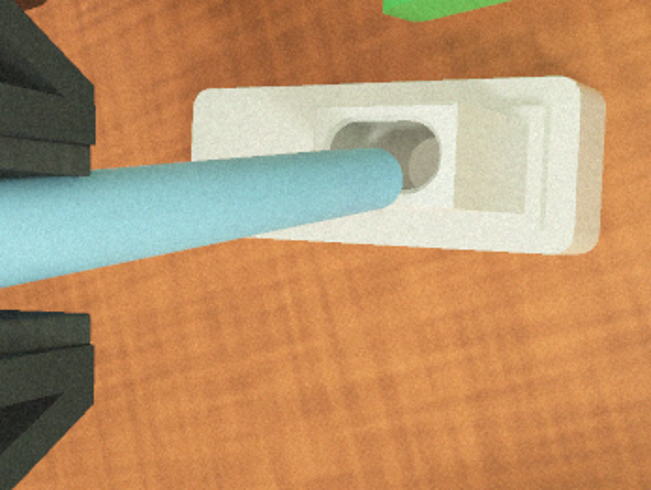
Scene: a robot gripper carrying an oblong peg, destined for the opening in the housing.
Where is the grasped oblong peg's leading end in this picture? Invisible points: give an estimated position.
[351, 179]
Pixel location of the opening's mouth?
[380, 154]
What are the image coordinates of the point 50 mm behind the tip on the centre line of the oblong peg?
[76, 218]
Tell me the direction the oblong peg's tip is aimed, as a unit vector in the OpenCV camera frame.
[0.50, -0.11, 0.86]
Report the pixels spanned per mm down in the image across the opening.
8.6
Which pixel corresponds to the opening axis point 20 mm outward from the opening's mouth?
[288, 140]
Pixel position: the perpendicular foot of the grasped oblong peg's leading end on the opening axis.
[376, 153]
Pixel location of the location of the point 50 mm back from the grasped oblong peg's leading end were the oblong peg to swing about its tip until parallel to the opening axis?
[45, 145]
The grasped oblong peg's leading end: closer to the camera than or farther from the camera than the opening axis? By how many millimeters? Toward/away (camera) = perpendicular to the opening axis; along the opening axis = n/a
farther, 2.7 mm
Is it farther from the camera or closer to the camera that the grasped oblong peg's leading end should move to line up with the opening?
closer
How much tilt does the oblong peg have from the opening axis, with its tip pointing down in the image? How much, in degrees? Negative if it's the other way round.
-6
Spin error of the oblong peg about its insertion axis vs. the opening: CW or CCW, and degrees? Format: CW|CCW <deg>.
CCW 3
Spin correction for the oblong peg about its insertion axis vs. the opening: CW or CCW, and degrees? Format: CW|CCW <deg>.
CW 3
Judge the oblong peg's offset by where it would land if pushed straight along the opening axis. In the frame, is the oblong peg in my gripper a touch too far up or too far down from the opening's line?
down
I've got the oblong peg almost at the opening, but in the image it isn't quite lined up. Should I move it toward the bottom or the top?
top
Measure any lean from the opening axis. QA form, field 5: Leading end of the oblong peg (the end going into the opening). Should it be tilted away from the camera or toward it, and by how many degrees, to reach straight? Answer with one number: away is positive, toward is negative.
-4°
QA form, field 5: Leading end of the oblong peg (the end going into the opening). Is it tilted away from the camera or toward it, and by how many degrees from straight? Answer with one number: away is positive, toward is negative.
4°
